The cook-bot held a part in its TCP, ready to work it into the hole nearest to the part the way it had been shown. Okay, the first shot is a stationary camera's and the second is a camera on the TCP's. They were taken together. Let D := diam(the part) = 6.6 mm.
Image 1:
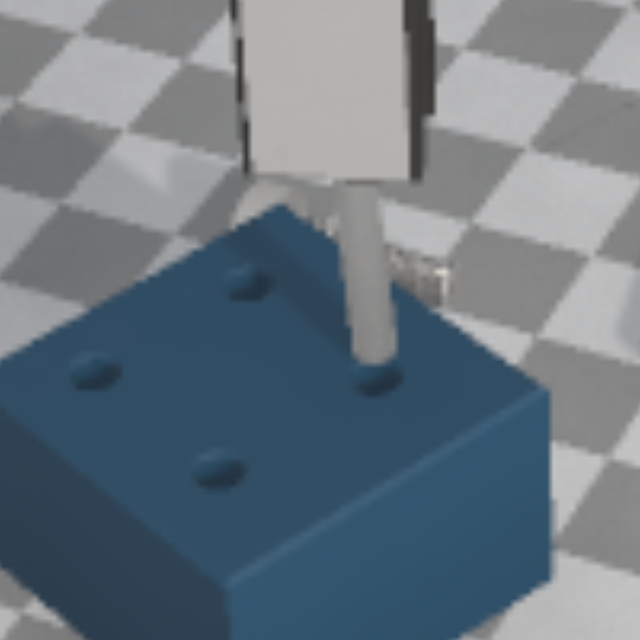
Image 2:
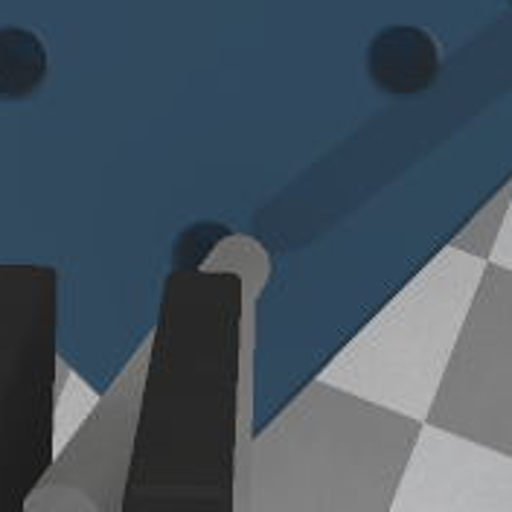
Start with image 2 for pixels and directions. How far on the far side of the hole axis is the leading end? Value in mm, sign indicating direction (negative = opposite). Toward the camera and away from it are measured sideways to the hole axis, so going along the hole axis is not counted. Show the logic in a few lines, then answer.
Image 2: leading end at (239, 265), hole at (209, 258)
Image 1: leading end at (375, 347), hole at (375, 376)
Let g be the gap along the axis, d the offset away from image 2's camera, and s the offset to the right in image 2
s ≈ 3.3 mm
In image 2 it looks 0.3 mm out along the axis: 0.29 g + 0.96 d - 0.03 s = 0.3
In image 1 it looks 4.5 mm out along the axis: 0.76 g - 0.13 d + 0.64 s = 4.5
Solving: g = 3.1 mm, d = -0.5 mm
Answer: -0.5
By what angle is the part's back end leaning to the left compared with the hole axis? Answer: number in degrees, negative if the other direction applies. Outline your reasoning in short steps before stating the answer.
Leading end at (239, 265)
50 mm back along its center line: (118, 446)
If it were straight, that would be at (229, 464)
The difference has a component of 112.2 px to the left
At about 12.93 px/mm, that's 112.2 / 12.93 = 8.7 mm
Its back end leans asin(8.7 / 50) = 10° that way, so its leading end points to the right
Answer: 10
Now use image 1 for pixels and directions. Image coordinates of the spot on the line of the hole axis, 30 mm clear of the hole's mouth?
(366, 221)
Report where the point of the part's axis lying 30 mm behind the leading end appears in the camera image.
(358, 215)
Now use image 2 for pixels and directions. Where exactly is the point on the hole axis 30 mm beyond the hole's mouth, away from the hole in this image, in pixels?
(198, 358)
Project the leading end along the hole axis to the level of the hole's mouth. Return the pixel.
(240, 256)
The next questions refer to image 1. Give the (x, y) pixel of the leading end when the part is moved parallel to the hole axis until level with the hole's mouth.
(375, 362)
